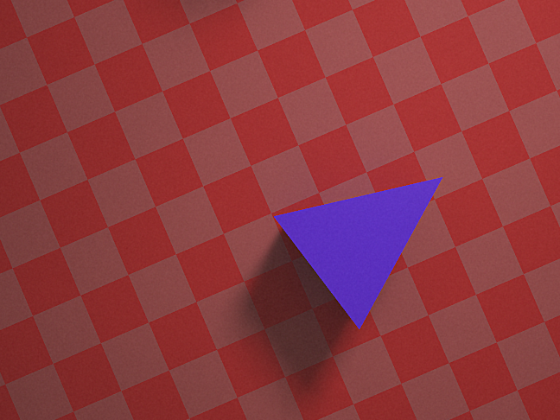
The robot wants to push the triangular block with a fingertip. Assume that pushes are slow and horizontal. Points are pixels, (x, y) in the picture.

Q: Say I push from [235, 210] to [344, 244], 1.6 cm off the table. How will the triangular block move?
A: It slides along with almost no turn.
